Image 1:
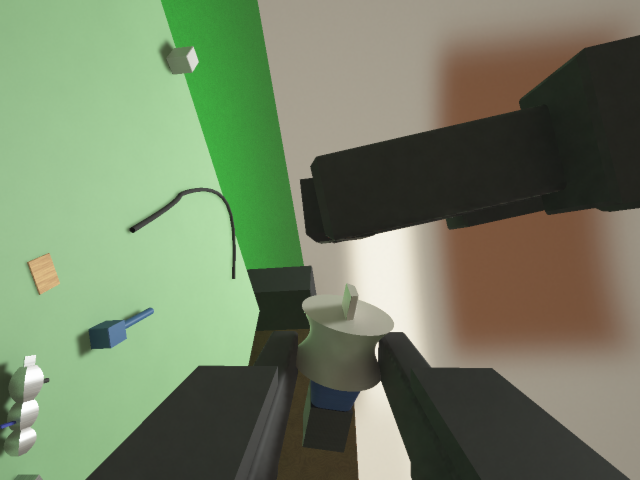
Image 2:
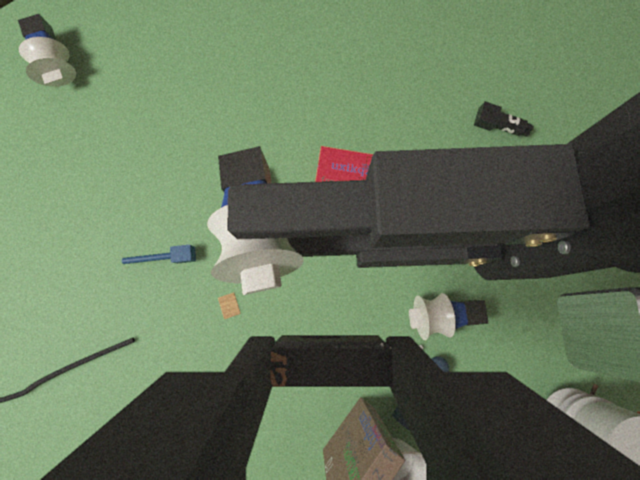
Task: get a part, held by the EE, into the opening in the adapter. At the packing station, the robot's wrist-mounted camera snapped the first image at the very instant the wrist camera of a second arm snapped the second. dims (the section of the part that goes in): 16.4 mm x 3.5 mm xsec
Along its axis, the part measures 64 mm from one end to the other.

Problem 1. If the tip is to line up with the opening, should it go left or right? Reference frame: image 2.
right
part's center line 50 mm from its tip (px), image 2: [247, 186]
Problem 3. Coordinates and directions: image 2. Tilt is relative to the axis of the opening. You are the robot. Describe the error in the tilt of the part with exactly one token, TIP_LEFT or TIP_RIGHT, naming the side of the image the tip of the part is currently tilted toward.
TIP_RIGHT
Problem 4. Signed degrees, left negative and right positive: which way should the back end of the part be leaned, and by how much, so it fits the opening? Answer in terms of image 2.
+10°
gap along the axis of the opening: 19.3 mm
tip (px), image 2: [261, 290]
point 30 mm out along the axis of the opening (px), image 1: [348, 333]
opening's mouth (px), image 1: [337, 241]
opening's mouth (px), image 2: [321, 337]
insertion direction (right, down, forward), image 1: [-0.11, -0.99, 0.03]
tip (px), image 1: [352, 289]
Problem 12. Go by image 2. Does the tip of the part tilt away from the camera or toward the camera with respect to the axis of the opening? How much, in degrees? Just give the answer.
toward, 19°
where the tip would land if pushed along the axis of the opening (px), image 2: [260, 339]
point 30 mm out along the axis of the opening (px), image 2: [321, 264]
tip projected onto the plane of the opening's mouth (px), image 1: [347, 241]
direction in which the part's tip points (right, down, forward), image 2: [0.19, 0.90, -0.39]
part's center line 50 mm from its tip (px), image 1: [328, 402]
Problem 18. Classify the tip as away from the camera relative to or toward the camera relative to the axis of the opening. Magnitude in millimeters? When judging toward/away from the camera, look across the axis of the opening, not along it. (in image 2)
toward, 2.2 mm
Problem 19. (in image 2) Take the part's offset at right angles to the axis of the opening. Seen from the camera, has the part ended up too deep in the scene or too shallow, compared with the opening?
Too shallow
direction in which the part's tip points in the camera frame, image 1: [0.18, -0.97, -0.18]
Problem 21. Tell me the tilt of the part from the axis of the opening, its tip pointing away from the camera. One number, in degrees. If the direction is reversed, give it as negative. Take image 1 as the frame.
-11
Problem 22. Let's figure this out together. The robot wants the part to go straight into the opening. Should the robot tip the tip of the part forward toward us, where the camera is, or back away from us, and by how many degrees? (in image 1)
Back away from us, 11 degrees.
